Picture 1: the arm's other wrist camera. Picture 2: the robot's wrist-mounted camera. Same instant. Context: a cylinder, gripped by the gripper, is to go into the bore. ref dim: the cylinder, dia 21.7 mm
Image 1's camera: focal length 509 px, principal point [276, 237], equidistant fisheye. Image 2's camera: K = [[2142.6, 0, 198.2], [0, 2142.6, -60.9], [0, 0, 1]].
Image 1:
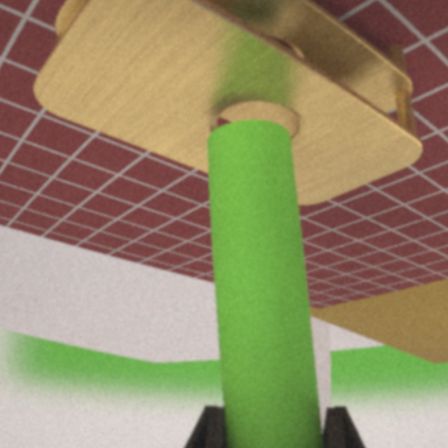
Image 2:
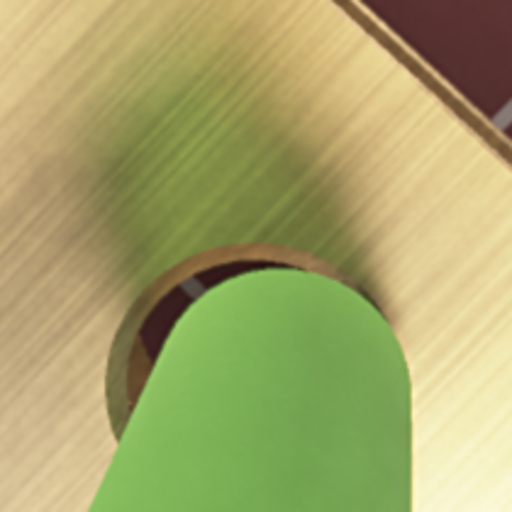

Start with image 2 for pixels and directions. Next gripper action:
Swing the cylinder's back end 5° to the right and 5° further from the camera, pivoting on its tip. Shift the cylinder 2 mm to the left. Then slide it straight in.
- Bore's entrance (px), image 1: [258, 129]
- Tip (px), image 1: [248, 140]
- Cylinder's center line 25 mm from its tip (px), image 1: [256, 231]
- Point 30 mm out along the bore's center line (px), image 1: [255, 236]
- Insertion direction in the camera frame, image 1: [0.01, -0.93, 0.36]
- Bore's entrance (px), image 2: [254, 387]
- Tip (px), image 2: [283, 396]
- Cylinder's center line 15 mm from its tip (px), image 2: [272, 448]
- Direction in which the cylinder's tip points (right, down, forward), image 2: [0.10, -0.06, 0.99]
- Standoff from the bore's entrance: 3 mm
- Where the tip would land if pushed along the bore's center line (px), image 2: [282, 383]
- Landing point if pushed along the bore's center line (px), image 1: [249, 130]
